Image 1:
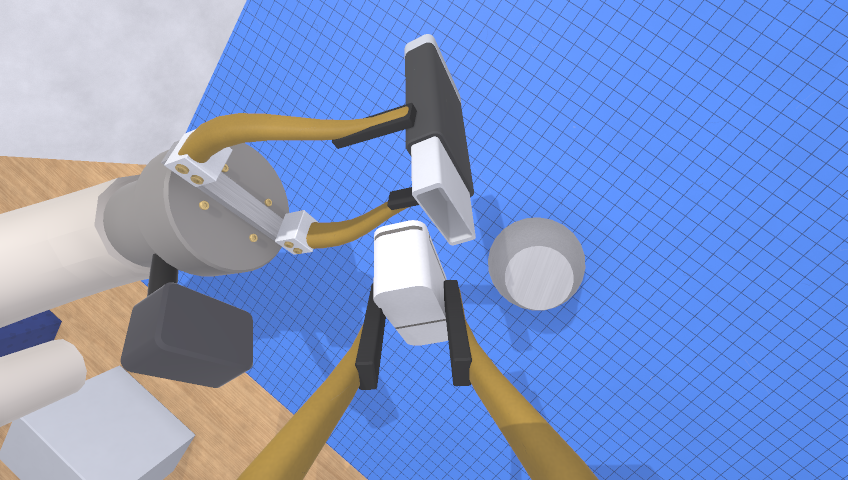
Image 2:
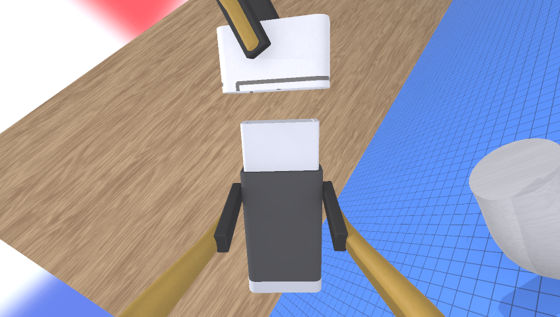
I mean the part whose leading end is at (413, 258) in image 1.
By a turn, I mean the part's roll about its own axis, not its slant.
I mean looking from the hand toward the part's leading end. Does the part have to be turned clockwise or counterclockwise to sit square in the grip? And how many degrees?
clockwise, 12 degrees
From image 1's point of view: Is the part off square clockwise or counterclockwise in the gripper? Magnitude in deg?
counterclockwise, 12 degrees
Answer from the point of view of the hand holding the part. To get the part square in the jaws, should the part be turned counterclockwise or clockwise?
clockwise
